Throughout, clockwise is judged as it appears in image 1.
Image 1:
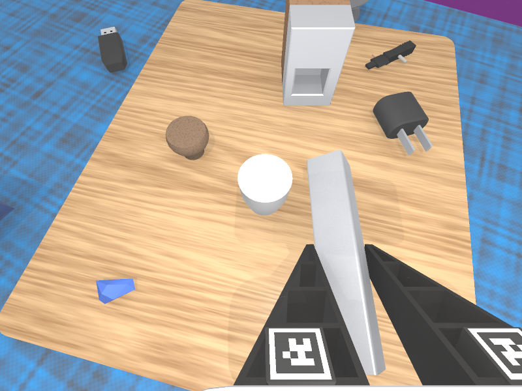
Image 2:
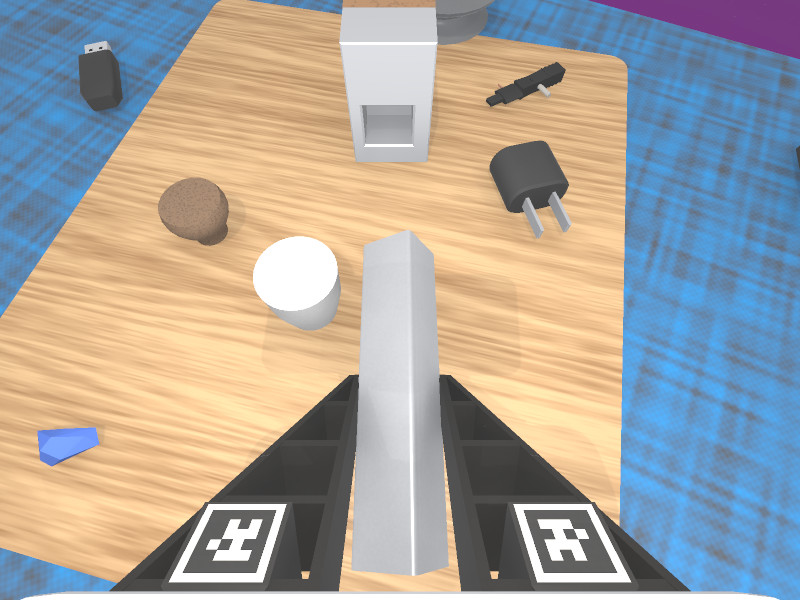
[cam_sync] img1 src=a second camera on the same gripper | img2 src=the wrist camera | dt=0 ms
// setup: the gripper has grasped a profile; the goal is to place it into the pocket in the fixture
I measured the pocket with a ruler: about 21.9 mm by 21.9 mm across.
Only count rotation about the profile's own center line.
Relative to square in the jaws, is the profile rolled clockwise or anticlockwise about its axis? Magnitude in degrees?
Anticlockwise, 31 degrees
